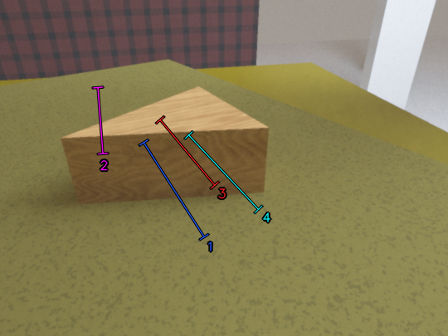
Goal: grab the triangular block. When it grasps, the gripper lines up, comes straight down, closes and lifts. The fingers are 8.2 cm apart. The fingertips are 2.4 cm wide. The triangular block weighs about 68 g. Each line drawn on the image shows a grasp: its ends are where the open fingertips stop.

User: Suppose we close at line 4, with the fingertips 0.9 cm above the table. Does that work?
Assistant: No.
